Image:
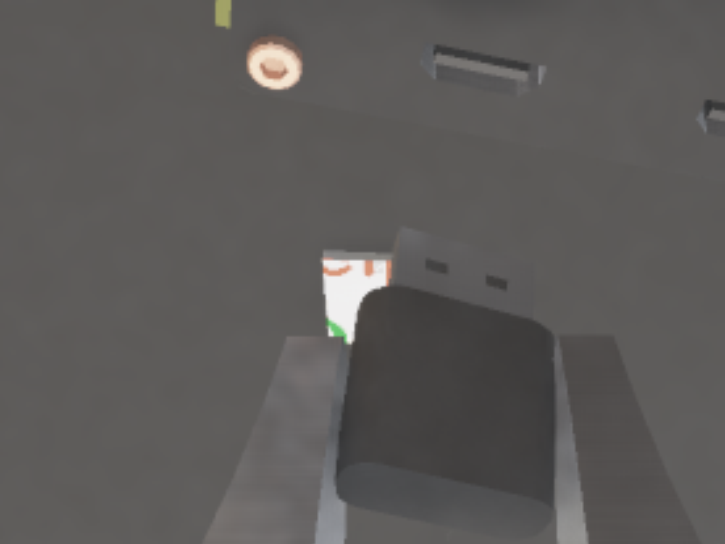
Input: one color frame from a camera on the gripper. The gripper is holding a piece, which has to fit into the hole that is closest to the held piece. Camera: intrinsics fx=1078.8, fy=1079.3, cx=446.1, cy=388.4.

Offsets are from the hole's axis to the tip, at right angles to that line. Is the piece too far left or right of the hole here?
left
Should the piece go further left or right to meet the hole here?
right
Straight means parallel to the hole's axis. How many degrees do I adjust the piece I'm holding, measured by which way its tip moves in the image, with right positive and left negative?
-2°
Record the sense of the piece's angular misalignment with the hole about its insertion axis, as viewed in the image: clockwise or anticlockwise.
clockwise
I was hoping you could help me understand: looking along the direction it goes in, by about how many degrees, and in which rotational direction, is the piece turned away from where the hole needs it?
6° clockwise
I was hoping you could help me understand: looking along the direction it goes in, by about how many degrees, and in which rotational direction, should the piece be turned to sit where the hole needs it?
6° counterclockwise
